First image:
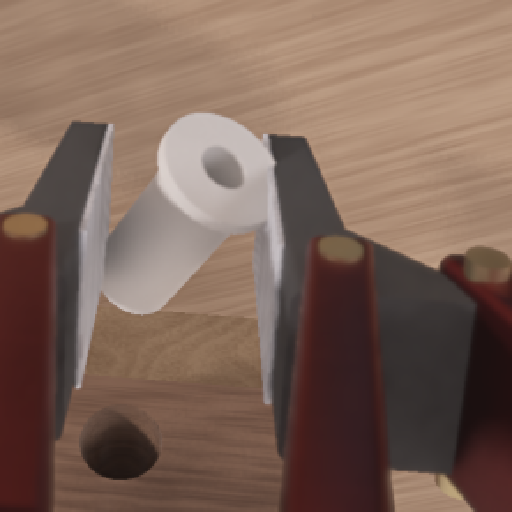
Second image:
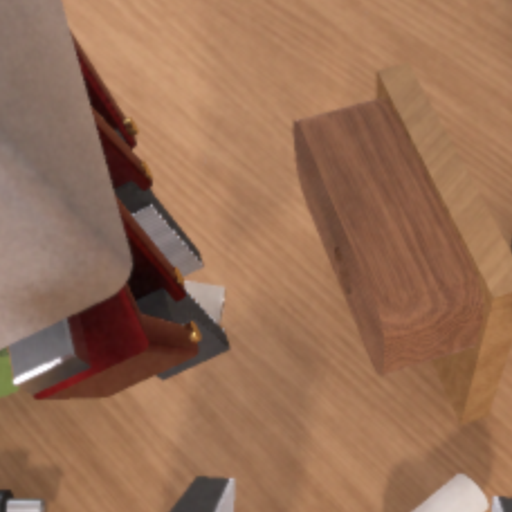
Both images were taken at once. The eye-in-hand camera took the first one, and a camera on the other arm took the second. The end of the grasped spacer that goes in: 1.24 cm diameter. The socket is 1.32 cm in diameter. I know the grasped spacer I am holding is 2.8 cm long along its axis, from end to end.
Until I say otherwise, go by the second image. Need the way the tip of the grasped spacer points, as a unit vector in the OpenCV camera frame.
[0.98, 0.16, 0.09]
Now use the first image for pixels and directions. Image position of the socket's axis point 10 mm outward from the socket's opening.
(121, 399)
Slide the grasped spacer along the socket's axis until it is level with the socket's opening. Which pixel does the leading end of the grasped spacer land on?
(129, 420)
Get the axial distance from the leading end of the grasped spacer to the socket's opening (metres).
0.0333
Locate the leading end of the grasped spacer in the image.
(133, 273)
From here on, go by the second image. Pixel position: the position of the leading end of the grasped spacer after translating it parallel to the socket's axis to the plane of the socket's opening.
(341, 275)
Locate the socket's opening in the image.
(343, 270)
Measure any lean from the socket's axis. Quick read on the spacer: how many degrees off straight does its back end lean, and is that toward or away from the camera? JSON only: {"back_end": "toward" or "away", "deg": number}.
{"back_end": "away", "deg": 5}
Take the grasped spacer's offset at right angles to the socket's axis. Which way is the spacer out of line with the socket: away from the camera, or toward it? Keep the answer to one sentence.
It is out of line away from the camera.
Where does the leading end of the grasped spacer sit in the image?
(222, 310)
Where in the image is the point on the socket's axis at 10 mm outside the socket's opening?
(306, 281)
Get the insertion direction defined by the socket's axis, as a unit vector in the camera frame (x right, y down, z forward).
[0.95, -0.29, 0.14]
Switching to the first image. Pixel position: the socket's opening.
(120, 440)
